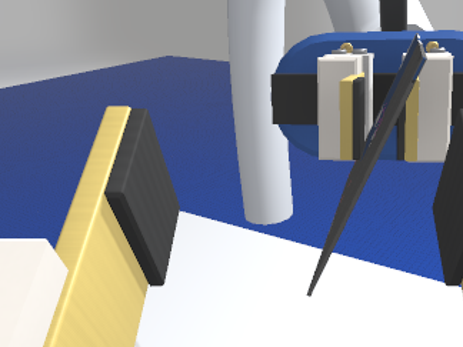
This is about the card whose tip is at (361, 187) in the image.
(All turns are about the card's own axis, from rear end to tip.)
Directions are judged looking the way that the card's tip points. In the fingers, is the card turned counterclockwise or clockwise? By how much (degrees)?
25 degrees counterclockwise
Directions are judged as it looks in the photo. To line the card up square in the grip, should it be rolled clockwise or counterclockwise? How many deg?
25 degrees counterclockwise
